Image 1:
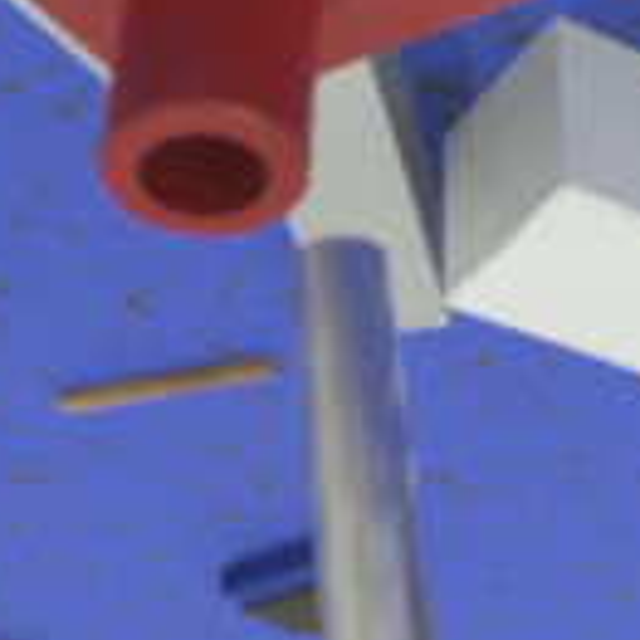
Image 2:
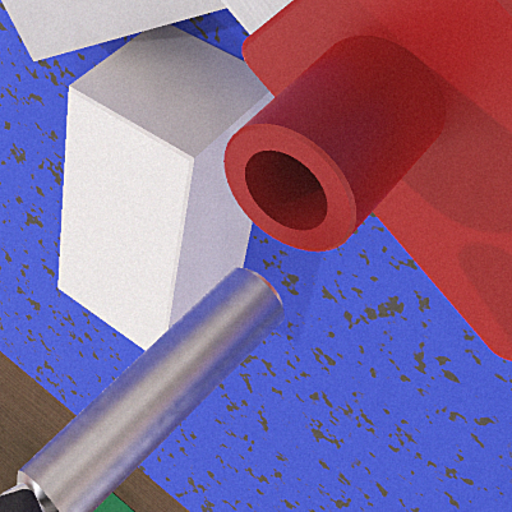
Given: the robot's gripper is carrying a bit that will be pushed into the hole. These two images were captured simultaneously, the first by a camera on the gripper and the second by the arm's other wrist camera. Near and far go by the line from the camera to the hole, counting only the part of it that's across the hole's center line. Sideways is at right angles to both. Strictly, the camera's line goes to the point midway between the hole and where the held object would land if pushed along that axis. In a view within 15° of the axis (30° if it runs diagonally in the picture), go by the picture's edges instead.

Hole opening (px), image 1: (203, 176)
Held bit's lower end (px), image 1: (337, 252)
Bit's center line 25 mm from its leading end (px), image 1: (373, 604)
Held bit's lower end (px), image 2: (261, 291)
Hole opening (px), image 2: (285, 190)
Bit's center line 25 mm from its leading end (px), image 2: (82, 464)
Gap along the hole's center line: 4.7 mm
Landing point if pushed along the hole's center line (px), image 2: (285, 264)
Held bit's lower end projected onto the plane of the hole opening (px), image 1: (339, 200)
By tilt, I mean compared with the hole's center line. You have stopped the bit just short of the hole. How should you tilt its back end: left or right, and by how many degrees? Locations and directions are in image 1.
Left, 7.8°
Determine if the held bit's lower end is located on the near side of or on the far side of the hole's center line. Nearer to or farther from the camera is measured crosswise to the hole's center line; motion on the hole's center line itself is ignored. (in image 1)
Far side
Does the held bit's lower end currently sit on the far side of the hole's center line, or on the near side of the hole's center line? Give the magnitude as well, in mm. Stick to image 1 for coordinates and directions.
Far side, 1.8 mm
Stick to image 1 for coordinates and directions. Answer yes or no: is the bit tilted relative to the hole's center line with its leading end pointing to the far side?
No
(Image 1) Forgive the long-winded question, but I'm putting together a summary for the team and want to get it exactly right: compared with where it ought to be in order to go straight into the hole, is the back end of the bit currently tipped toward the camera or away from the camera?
Away
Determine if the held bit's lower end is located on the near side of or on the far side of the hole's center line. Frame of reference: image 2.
Far side
